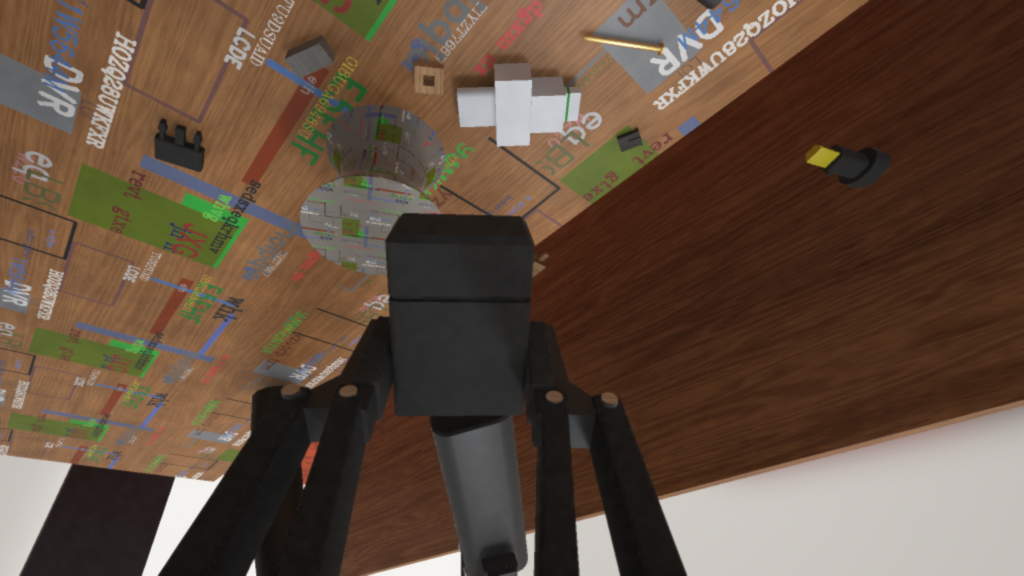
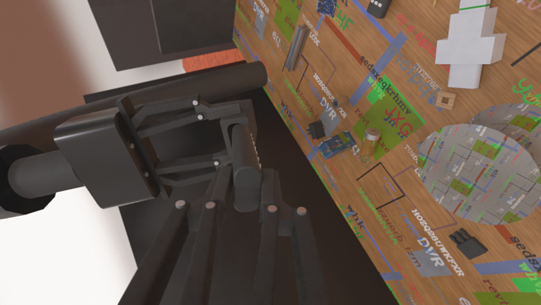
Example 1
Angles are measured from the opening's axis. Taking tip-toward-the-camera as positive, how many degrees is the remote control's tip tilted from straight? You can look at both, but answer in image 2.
-11 degrees

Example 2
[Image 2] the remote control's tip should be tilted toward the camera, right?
yes

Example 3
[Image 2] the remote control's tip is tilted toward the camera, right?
no

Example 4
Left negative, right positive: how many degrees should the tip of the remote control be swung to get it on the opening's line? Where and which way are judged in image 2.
6°

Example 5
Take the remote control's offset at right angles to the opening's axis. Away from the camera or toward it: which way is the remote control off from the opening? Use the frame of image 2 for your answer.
toward

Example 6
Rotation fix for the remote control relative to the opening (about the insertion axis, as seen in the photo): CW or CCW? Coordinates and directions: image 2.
CCW

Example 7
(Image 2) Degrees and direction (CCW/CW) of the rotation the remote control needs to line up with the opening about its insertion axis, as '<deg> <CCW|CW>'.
12 CCW

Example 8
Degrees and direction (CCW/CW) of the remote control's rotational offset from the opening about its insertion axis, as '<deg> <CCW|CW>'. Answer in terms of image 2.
12 CW

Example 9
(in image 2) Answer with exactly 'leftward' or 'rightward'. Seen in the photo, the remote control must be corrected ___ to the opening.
leftward

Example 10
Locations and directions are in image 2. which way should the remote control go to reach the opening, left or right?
left

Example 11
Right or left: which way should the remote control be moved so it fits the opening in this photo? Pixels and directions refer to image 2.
left
